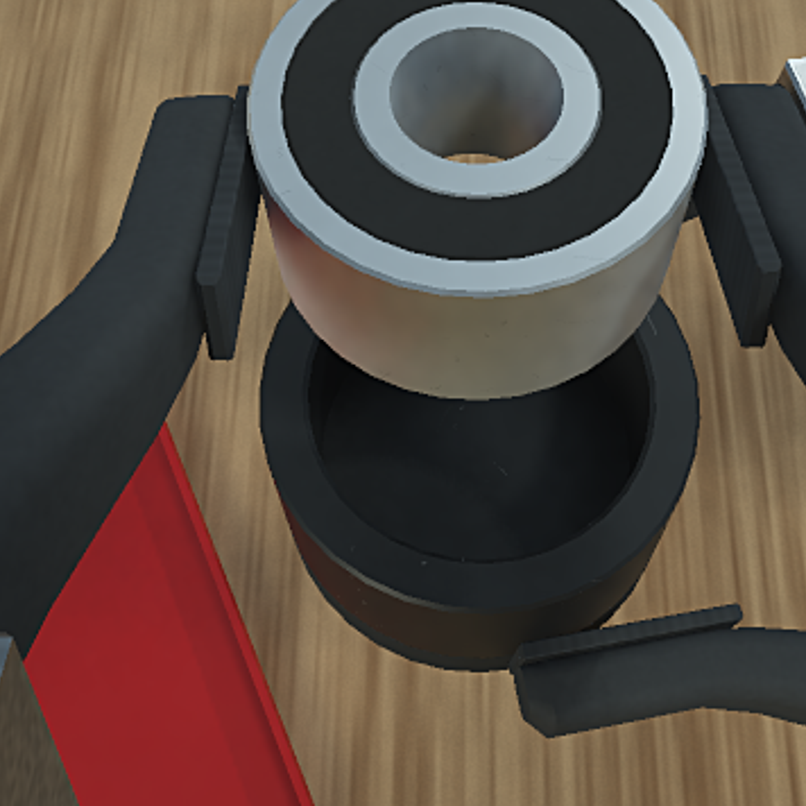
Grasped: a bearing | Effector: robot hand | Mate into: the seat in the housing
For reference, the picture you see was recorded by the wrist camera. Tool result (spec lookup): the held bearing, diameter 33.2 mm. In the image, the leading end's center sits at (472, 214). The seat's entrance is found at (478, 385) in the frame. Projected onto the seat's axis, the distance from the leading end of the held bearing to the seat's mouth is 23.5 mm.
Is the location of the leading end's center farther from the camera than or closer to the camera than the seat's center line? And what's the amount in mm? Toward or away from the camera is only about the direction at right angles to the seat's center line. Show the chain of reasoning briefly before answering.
Leading end at (472, 214), seat at (478, 385)
Gap along the axis ≈ 23.5 mm
Pushed straight in, it lands at (467, 341)
Its miss has a component of 43.2 px farther from the camera
Scale that way ≈ 9.24 px/mm
Offset = 43.2 / 9.24 = 4.7 mm
Final answer: 4.7 mm farther
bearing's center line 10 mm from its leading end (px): (474, 144)
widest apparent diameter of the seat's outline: 343 px
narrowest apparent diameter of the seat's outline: 316 px
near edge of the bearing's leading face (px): (463, 399)
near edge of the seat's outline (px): (471, 557)
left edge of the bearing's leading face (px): (275, 205)
